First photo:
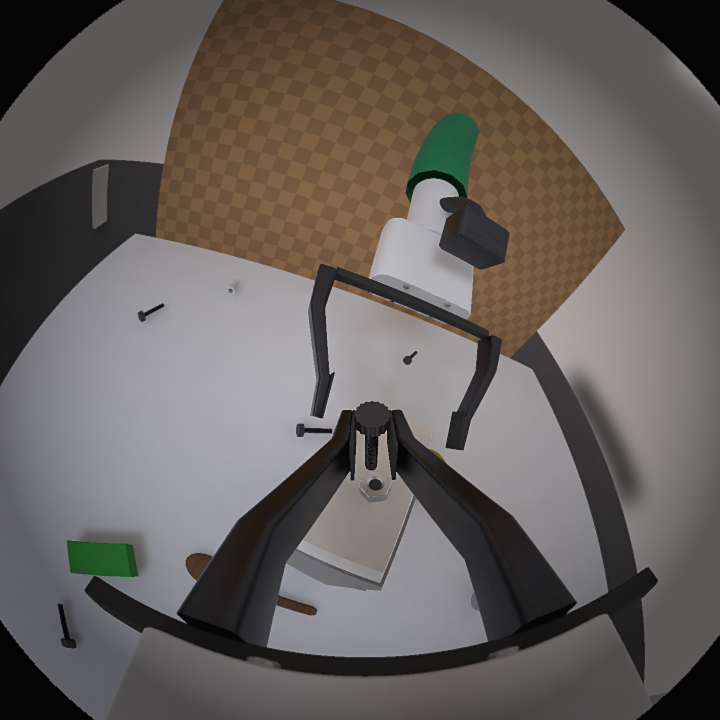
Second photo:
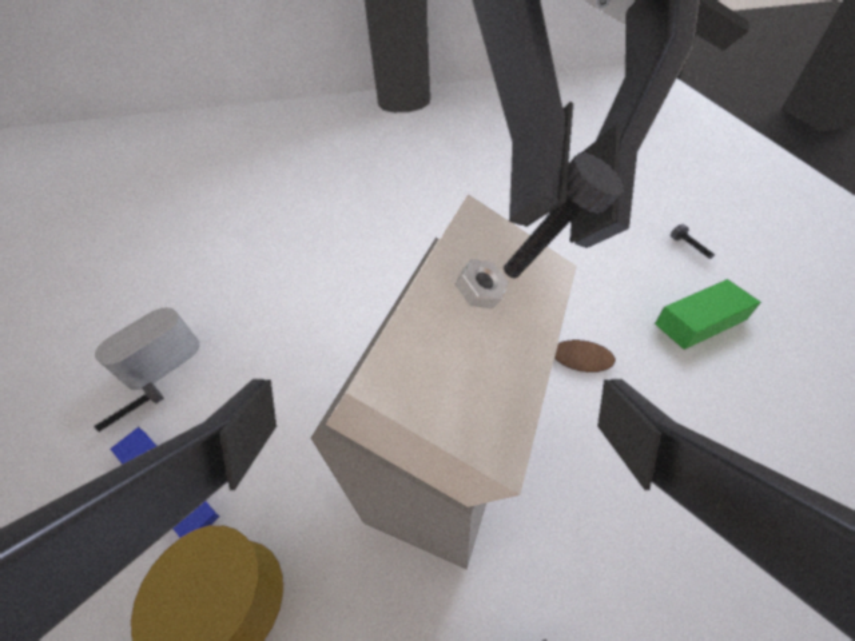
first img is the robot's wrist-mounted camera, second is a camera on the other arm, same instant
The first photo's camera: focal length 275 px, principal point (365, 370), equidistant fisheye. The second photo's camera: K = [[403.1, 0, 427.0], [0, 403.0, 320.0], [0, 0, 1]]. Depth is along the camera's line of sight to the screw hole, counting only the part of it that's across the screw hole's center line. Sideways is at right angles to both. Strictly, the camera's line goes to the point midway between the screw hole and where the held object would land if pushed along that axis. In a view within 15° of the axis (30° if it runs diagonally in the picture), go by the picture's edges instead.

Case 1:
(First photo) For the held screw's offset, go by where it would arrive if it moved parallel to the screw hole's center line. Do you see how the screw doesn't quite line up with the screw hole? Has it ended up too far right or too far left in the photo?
It's ended up too far left.
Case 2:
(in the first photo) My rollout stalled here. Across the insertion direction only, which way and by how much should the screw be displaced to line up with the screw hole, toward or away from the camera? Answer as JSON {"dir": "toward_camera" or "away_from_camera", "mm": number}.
{"dir": "toward_camera", "mm": 3.9}
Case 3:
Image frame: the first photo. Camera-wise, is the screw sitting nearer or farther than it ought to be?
farther
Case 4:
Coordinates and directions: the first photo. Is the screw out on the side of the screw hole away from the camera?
Yes
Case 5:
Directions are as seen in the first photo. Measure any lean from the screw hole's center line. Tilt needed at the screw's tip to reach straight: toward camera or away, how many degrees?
Toward, 2°
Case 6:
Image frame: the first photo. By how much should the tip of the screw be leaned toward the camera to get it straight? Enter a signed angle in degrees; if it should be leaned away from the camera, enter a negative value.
2°
